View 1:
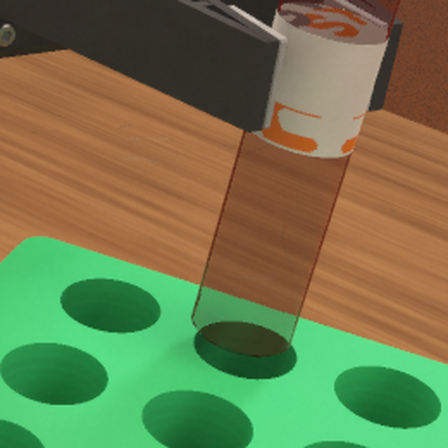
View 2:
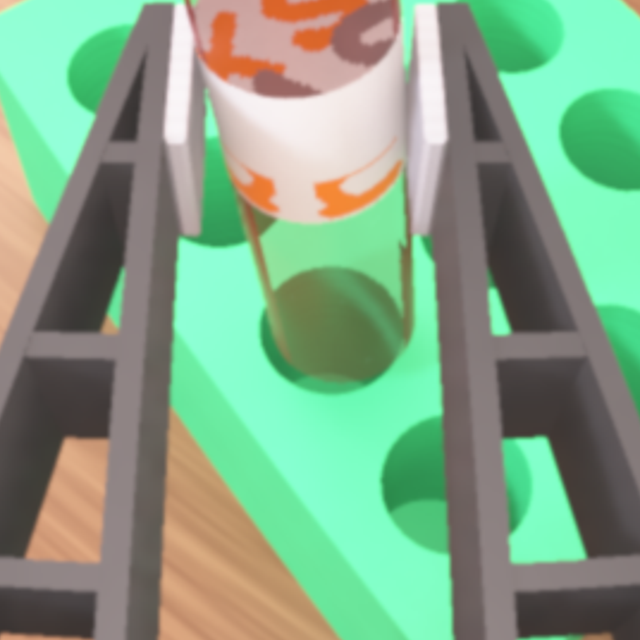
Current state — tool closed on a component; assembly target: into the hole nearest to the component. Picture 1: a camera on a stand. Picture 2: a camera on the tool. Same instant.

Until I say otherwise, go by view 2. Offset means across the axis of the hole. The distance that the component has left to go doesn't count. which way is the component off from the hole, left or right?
right
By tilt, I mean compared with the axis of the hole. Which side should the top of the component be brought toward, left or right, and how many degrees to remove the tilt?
Right, 6°
